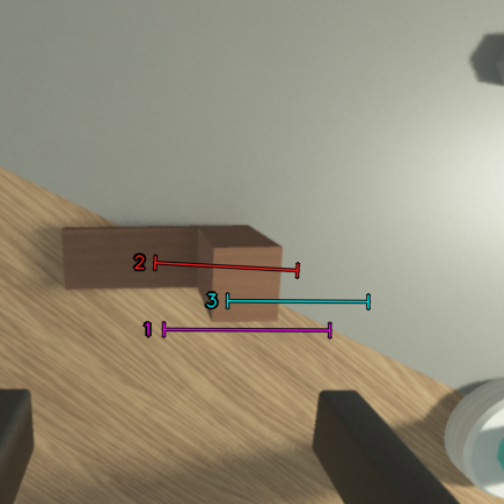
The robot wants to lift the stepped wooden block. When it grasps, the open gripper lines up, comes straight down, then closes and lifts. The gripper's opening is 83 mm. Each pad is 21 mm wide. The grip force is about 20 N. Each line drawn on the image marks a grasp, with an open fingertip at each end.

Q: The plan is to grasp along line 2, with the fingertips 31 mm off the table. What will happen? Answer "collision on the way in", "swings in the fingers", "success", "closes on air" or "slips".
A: success
